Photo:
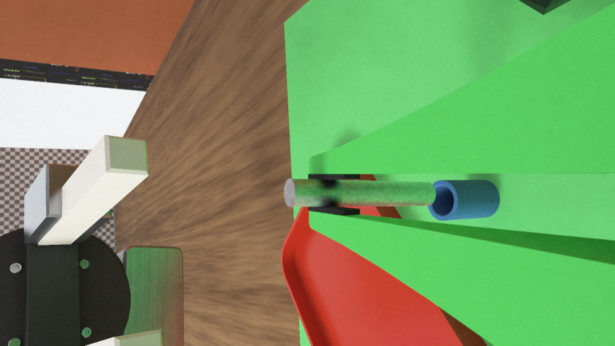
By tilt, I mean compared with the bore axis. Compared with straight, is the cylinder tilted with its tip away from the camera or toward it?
It's tilted with its tip toward the camera.

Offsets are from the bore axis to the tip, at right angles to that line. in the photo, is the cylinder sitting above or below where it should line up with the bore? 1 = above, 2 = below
1

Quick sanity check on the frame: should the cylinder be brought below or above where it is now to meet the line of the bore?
Below

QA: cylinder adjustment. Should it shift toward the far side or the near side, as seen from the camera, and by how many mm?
Far side, 2 mm

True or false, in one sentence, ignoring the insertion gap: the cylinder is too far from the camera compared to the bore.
False, it is not too far from the camera.

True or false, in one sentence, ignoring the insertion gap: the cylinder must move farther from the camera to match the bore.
True, it must move farther from the camera.

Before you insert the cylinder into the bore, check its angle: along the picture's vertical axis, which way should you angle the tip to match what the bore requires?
Up
